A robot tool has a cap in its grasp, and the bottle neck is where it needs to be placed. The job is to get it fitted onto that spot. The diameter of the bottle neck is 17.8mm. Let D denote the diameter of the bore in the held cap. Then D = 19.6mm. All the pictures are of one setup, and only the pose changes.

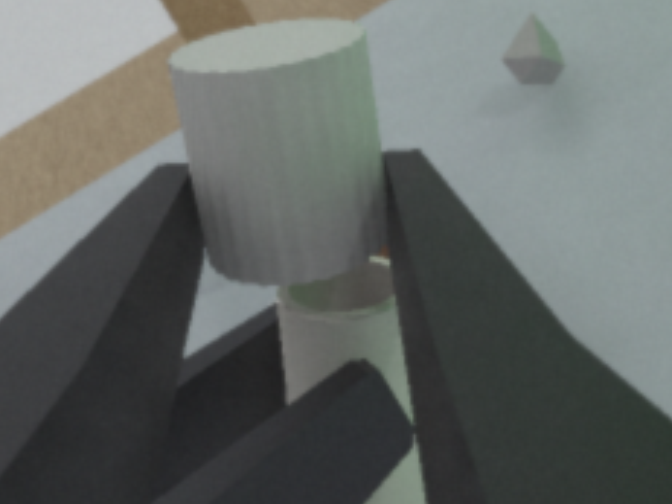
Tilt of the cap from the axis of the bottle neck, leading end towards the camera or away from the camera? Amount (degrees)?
1° away
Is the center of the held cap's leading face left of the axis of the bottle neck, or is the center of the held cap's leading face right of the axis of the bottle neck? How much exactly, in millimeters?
5 mm left
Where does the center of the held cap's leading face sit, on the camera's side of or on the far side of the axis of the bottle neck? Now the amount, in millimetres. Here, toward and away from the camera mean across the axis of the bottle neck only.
1 mm to the camera's side
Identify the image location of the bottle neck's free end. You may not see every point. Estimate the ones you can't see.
[344, 284]
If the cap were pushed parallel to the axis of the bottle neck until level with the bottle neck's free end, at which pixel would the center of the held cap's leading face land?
[305, 293]
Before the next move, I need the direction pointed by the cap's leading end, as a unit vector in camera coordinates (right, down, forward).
[0.13, 0.94, 0.32]
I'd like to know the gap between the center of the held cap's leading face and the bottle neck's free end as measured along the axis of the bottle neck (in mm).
7

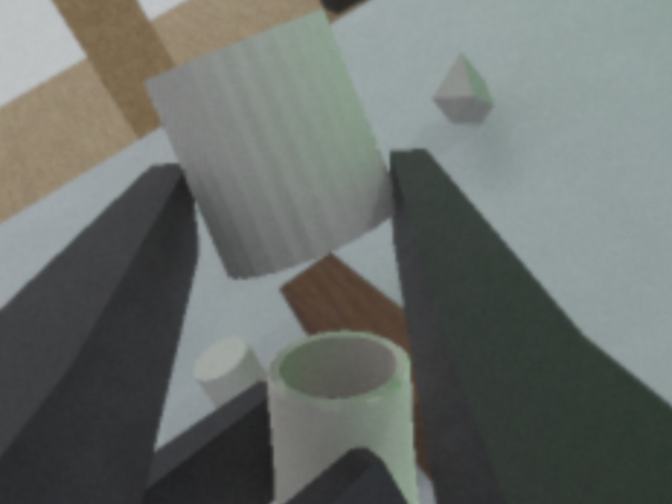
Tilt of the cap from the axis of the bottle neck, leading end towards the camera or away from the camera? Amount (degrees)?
10° towards
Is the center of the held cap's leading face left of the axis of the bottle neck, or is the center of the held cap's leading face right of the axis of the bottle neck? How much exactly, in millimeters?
2 mm left
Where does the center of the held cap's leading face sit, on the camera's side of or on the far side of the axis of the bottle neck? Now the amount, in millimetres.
5 mm to the far side
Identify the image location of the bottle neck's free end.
[338, 365]
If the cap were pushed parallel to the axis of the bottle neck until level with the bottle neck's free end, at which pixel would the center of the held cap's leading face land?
[321, 346]
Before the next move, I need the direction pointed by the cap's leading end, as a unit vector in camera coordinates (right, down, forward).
[0.37, 0.92, 0.11]
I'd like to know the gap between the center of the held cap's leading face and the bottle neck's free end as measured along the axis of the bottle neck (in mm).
15

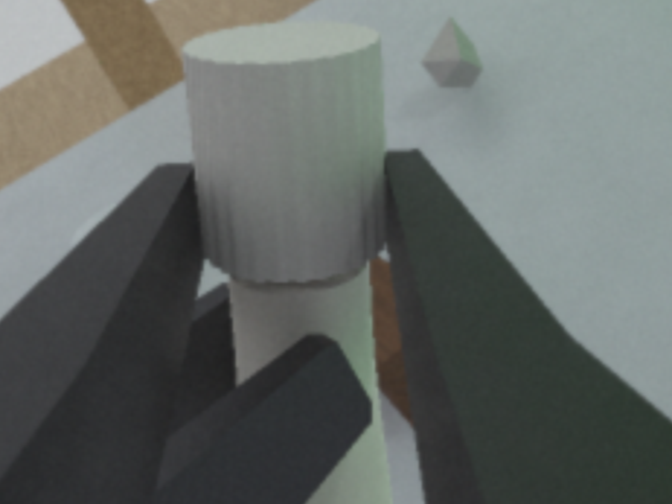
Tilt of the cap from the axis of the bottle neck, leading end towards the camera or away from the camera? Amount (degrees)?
0°
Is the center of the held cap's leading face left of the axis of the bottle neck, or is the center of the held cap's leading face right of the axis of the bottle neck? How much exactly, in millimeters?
0 mm
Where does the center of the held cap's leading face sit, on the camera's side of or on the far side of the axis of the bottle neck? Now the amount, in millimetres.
0 mm
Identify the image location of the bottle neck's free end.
[298, 258]
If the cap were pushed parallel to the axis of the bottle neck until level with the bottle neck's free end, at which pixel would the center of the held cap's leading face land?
[298, 258]
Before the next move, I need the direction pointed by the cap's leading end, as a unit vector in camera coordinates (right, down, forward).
[0.05, 0.95, 0.30]
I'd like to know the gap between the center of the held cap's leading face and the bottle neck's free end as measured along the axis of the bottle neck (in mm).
2

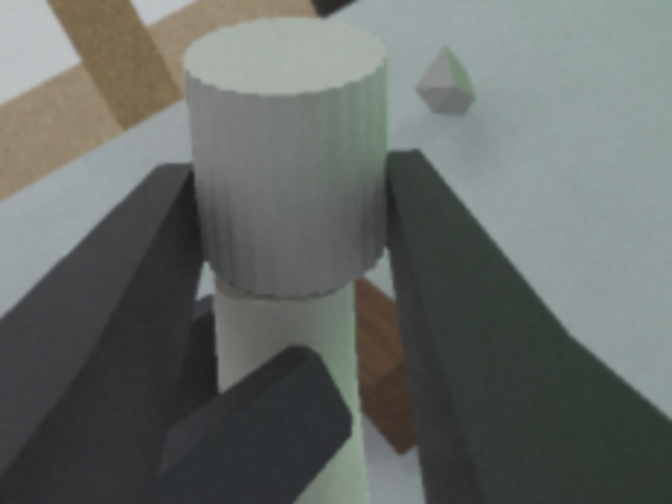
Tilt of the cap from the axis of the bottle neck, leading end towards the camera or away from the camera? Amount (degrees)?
11° away
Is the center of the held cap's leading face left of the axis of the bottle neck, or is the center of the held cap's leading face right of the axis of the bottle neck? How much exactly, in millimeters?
2 mm right
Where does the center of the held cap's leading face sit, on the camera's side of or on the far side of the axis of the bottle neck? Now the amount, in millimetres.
0 mm
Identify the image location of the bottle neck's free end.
[282, 270]
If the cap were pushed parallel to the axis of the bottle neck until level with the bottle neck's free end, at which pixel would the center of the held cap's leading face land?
[296, 269]
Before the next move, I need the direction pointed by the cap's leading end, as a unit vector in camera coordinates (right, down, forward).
[0.01, 0.89, 0.45]
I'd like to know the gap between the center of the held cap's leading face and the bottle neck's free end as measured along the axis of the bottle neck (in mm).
4

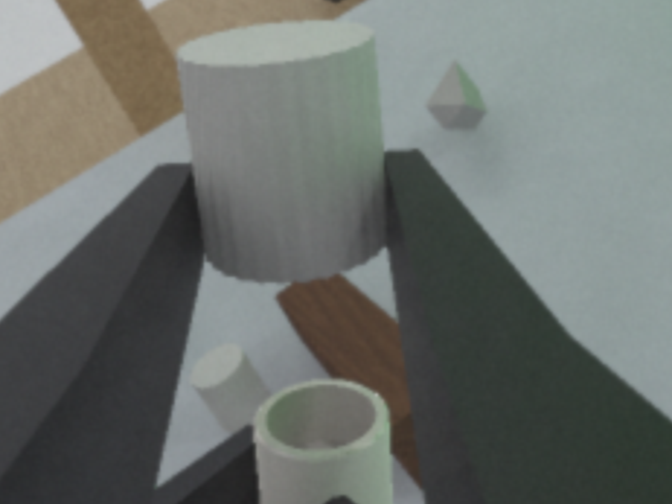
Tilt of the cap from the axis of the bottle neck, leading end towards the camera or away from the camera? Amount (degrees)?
0°
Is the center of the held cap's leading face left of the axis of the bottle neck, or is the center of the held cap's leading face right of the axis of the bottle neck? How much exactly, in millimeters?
1 mm left
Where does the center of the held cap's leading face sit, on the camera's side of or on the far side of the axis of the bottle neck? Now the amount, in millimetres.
1 mm to the far side
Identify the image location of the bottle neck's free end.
[321, 415]
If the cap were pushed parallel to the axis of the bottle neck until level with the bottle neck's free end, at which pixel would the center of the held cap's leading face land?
[310, 410]
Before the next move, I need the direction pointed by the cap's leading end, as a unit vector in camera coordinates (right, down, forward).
[0.09, 0.95, 0.30]
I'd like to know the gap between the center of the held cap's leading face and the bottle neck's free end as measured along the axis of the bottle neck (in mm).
25

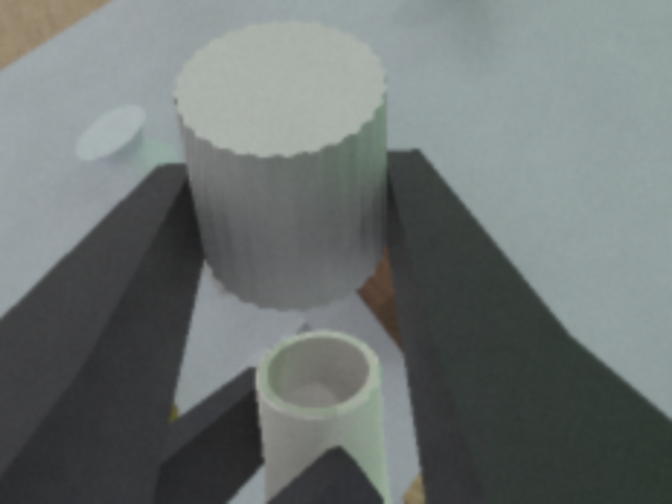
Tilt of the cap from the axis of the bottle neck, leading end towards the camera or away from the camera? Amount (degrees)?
15° away
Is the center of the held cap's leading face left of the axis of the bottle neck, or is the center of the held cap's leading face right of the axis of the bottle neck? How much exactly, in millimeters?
2 mm left
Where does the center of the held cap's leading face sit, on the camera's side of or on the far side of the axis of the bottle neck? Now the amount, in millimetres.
2 mm to the camera's side
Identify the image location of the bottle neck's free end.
[318, 370]
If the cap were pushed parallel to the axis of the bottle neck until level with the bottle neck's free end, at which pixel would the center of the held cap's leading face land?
[307, 381]
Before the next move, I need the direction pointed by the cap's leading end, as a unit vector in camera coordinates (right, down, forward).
[0.02, 0.74, 0.68]
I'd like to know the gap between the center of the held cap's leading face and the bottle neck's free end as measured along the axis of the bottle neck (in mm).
24

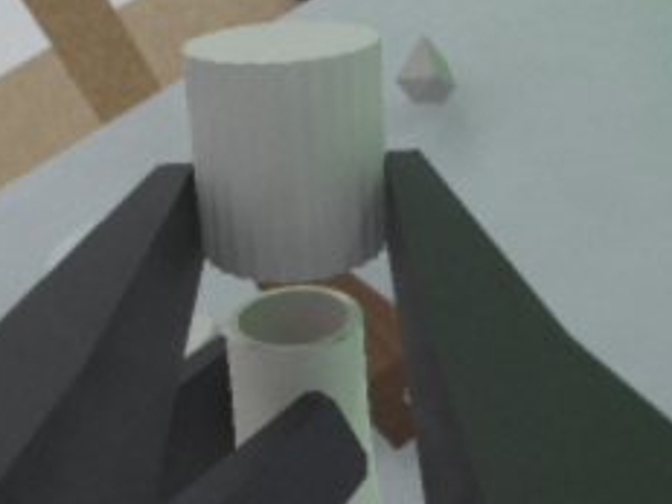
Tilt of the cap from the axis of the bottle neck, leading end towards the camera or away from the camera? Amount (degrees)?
0°
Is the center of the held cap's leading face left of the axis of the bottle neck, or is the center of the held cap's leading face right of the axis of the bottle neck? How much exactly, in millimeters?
1 mm right
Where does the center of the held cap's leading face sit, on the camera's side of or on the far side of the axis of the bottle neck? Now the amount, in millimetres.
2 mm to the camera's side
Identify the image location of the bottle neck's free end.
[293, 315]
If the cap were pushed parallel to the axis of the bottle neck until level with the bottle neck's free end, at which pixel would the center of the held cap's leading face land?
[302, 321]
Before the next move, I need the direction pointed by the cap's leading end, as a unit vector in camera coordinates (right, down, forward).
[0.05, 0.95, 0.30]
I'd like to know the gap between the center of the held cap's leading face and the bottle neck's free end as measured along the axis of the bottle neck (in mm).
11

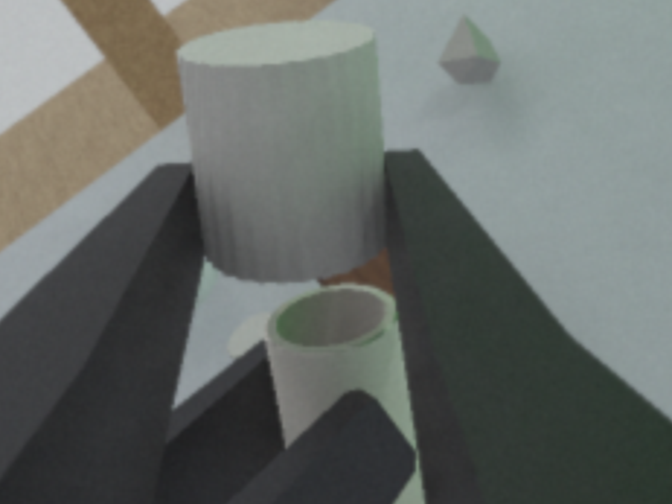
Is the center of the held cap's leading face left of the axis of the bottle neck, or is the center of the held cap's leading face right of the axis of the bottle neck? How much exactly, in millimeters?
2 mm left
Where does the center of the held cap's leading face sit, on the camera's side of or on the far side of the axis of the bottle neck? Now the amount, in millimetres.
1 mm to the camera's side
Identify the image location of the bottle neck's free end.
[330, 316]
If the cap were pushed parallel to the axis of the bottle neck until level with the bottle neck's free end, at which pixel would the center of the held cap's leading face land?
[313, 324]
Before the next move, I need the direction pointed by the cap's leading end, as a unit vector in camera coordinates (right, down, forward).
[0.08, 0.95, 0.30]
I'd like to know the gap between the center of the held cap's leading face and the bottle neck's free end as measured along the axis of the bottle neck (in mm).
12
